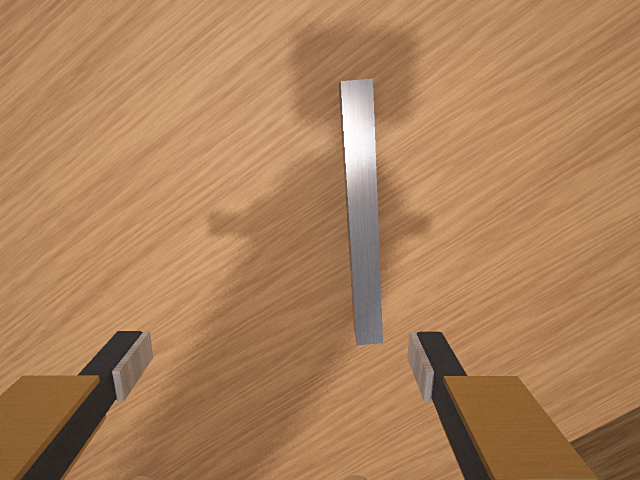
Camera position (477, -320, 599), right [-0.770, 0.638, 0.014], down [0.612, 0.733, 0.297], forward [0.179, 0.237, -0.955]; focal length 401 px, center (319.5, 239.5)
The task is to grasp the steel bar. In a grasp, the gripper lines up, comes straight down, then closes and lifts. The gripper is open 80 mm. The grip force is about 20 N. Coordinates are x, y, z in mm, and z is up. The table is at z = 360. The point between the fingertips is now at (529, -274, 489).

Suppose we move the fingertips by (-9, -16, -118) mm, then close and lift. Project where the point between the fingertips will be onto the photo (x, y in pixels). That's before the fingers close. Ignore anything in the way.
(290, 205)

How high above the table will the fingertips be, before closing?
11 mm

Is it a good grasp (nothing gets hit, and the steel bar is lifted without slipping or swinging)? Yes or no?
No

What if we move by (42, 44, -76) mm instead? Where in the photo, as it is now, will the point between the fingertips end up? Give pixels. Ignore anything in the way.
(288, 365)

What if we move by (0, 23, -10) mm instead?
(326, 372)

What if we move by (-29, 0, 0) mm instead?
(352, 290)

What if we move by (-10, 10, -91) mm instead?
(321, 252)
